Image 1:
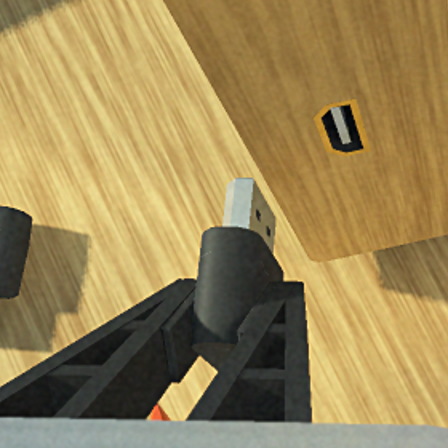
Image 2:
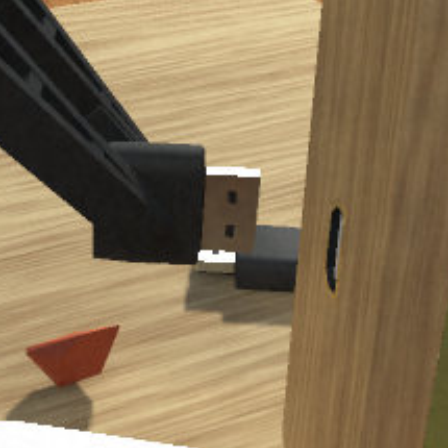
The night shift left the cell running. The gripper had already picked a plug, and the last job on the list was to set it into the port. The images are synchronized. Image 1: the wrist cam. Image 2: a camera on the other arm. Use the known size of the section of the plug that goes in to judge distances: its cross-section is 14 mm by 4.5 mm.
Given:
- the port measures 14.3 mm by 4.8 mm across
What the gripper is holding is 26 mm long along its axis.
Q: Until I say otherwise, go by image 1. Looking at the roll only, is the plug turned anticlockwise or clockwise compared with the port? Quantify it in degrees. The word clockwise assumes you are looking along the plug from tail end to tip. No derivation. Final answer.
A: 0 deg
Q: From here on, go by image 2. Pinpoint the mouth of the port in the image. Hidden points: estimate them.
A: [333, 248]
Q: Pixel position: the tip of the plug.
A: [256, 208]
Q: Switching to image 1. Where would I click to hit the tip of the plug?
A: [251, 197]
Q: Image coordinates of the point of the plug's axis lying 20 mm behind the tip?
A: [238, 320]
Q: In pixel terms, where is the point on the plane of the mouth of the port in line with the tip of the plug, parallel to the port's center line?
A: [242, 154]
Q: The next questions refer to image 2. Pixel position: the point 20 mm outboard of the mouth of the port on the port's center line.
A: [208, 261]
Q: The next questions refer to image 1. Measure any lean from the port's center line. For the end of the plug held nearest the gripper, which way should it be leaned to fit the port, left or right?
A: right
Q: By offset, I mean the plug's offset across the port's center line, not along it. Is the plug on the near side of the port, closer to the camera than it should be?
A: No
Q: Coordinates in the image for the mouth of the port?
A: [342, 130]
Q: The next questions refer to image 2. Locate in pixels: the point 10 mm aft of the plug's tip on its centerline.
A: [195, 205]
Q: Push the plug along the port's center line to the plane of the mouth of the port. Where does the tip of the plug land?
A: [300, 204]
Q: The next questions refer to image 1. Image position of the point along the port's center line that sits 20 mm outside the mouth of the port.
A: [368, 246]
